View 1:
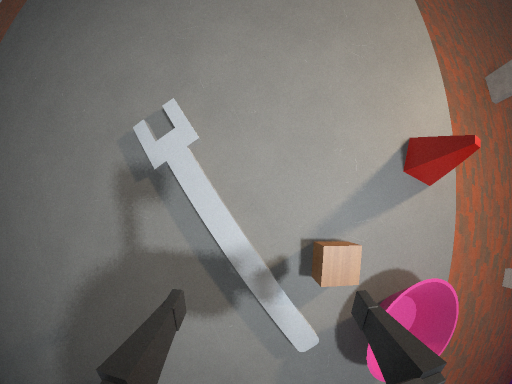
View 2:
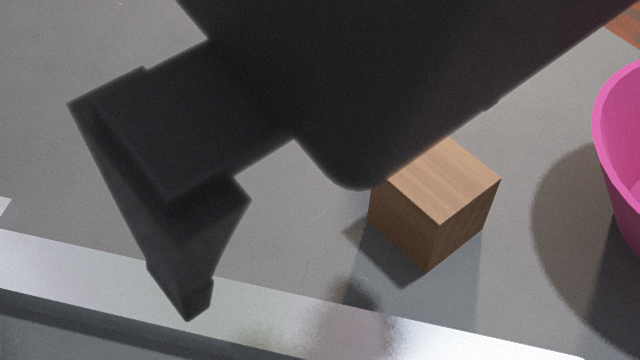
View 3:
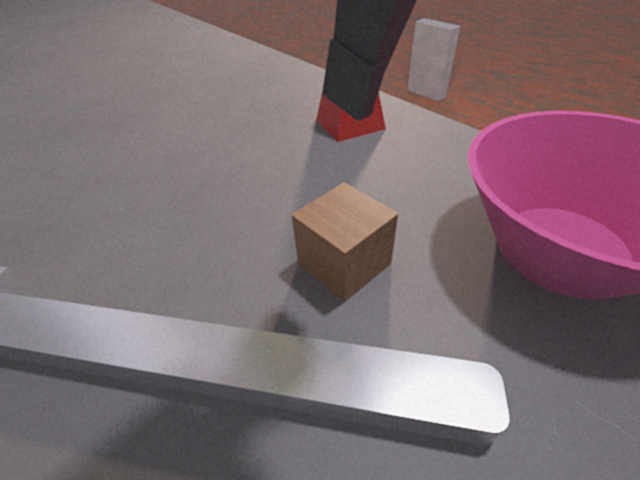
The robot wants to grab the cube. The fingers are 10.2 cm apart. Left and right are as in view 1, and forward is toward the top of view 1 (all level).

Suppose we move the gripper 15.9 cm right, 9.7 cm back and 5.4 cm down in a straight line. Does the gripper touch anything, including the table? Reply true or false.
true
